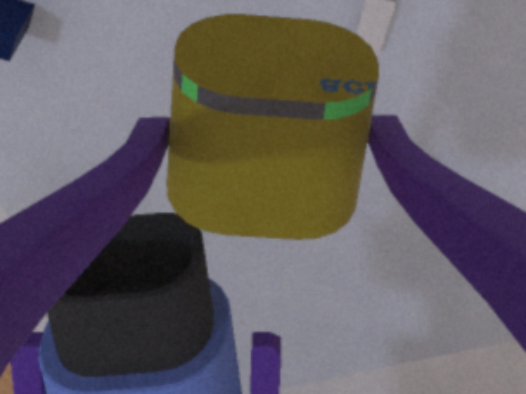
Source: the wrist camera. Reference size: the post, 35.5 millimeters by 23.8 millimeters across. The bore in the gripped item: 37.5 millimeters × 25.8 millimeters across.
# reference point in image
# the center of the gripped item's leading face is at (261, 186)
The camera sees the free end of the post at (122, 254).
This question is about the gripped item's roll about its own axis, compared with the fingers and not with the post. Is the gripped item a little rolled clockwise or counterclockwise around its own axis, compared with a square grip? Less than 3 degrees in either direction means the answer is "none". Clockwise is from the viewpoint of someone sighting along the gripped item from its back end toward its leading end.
none
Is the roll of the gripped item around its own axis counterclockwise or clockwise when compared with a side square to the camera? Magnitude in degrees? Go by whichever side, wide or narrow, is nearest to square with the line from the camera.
5 degrees counterclockwise
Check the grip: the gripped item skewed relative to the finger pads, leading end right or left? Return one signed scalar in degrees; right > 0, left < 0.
-6
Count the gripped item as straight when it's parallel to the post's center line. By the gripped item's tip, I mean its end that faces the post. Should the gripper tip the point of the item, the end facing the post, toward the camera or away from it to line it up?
Toward the camera
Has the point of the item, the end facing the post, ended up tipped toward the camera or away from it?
Away from it
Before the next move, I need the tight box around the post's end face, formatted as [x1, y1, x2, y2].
[38, 212, 203, 302]
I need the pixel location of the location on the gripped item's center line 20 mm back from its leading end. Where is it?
(270, 110)
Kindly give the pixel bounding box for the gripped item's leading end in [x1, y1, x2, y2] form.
[166, 139, 356, 240]
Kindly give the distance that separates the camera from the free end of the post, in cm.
19.6 cm
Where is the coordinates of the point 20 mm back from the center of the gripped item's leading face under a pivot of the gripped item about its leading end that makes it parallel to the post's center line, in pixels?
(253, 108)
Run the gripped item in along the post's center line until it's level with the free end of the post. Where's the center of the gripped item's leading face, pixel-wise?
(267, 232)
